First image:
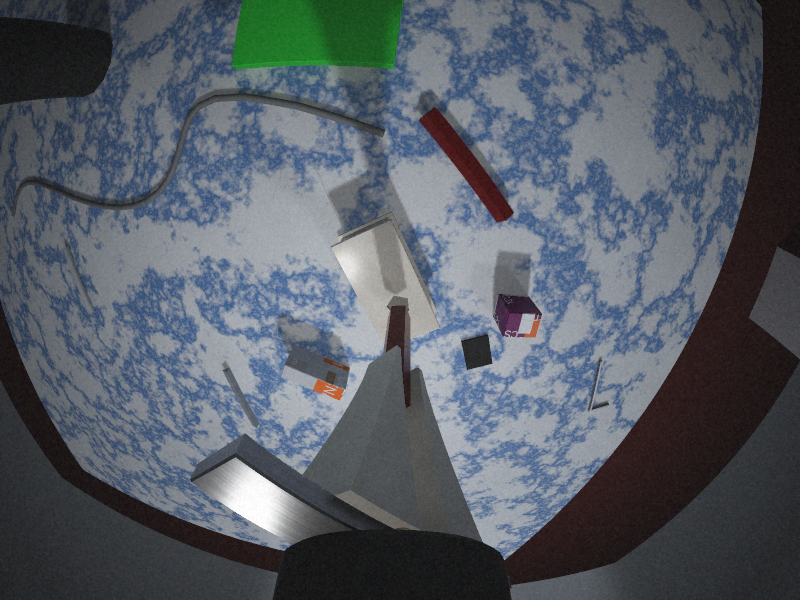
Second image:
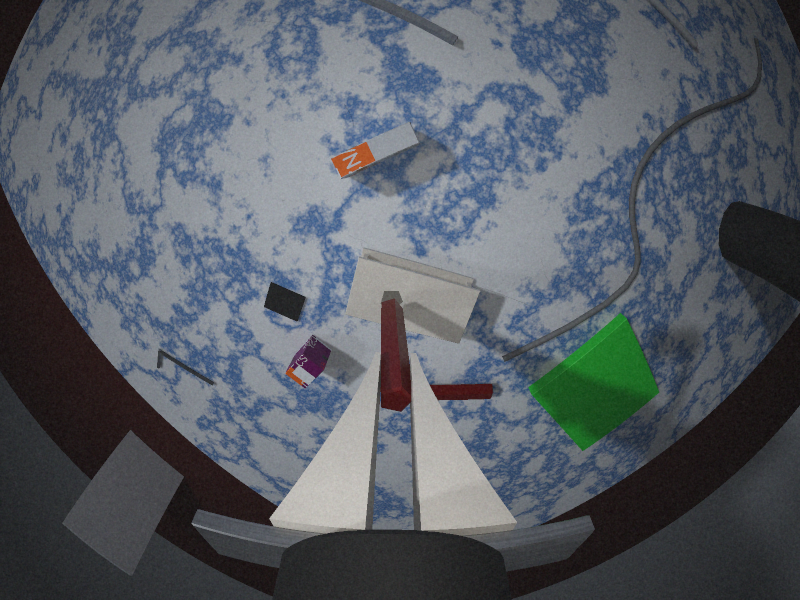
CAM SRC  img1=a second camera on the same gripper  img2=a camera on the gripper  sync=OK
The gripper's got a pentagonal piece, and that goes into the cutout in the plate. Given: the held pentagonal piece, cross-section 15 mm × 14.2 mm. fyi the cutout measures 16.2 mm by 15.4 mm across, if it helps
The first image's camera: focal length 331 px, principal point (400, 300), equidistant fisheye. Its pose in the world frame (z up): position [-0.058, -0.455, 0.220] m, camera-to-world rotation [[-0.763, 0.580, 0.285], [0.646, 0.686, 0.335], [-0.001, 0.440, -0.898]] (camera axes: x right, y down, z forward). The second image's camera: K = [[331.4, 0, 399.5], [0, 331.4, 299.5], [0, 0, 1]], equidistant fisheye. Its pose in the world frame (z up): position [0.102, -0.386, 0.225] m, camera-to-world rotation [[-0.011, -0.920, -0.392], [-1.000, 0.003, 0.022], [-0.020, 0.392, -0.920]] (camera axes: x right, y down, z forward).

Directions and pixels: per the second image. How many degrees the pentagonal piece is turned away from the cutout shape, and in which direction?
15° counterclockwise
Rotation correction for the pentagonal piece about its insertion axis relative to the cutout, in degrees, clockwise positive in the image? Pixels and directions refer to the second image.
+15
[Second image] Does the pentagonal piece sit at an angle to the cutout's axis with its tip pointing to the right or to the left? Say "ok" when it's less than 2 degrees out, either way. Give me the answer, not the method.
Left
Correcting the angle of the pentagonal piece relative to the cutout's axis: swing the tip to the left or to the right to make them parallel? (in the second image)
Right
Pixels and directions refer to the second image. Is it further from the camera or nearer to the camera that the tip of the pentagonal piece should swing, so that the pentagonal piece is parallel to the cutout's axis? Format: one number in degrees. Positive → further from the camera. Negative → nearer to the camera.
1
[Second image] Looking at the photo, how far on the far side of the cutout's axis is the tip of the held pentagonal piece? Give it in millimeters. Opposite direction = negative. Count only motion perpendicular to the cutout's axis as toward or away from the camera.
0.3
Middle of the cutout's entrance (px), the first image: (398, 305)
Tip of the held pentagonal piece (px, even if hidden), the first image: (398, 313)
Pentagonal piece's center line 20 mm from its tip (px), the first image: (398, 327)
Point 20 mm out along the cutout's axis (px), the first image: (398, 319)
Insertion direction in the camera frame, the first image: [0.00, -0.44, 0.90]
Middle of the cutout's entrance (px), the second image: (391, 300)
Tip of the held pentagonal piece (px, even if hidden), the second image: (390, 307)
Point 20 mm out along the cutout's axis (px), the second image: (390, 312)
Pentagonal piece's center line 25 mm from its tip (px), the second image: (391, 326)
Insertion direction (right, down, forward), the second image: [0.02, -0.39, 0.92]
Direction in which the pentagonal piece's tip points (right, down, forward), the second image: [-0.05, -0.41, 0.91]
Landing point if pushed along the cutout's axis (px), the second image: (391, 300)
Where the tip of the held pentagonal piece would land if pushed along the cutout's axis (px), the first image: (399, 305)
